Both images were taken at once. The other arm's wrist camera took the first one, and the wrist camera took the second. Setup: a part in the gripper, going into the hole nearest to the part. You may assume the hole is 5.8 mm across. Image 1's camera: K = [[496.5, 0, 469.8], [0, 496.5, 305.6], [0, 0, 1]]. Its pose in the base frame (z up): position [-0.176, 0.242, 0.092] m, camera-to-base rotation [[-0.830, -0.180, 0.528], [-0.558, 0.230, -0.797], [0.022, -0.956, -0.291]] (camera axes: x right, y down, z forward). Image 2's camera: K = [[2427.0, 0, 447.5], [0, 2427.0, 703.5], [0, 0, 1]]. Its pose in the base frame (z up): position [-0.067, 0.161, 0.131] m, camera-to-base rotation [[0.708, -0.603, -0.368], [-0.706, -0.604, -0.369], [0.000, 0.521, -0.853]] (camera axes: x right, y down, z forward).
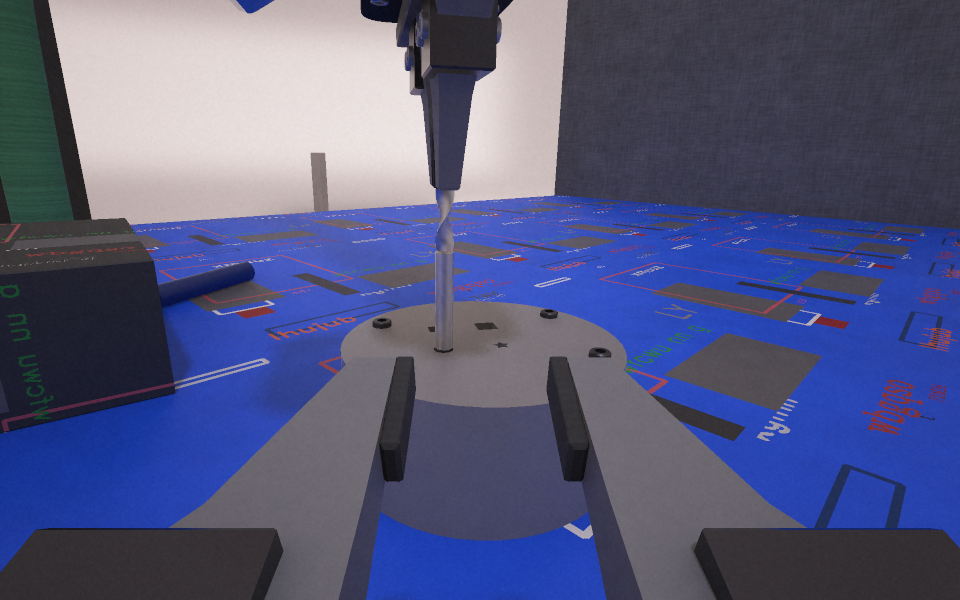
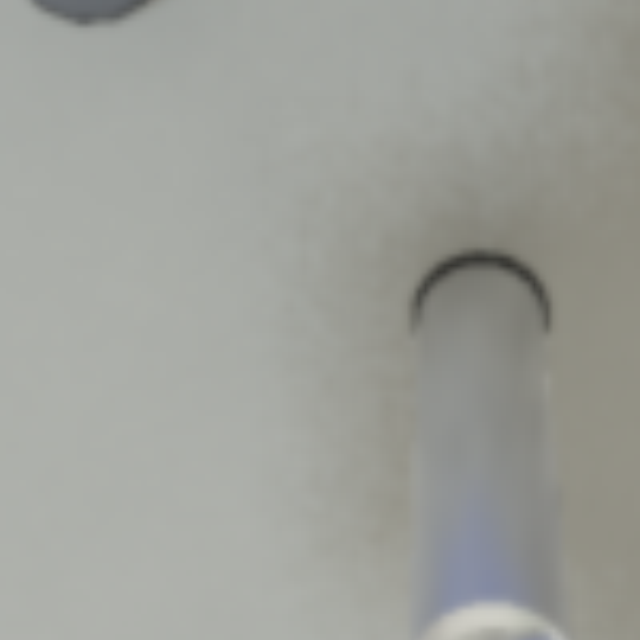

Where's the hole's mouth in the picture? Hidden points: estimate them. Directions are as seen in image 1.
(443, 349)
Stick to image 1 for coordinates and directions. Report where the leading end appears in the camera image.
(443, 348)
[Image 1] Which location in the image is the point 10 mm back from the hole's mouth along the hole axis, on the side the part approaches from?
(443, 317)
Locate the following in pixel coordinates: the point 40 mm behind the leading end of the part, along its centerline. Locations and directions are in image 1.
(444, 211)
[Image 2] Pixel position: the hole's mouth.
(480, 317)
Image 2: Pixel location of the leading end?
(480, 320)
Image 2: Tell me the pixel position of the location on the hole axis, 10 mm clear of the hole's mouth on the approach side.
(483, 418)
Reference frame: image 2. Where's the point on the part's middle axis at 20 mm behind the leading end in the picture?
(487, 545)
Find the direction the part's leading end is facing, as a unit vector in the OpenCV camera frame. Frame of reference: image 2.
[0.00, -0.52, 0.85]
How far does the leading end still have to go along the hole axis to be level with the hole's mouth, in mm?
0.1 mm
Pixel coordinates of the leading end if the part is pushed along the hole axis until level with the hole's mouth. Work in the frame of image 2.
(480, 318)
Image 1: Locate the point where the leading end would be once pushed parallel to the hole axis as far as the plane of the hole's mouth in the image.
(443, 349)
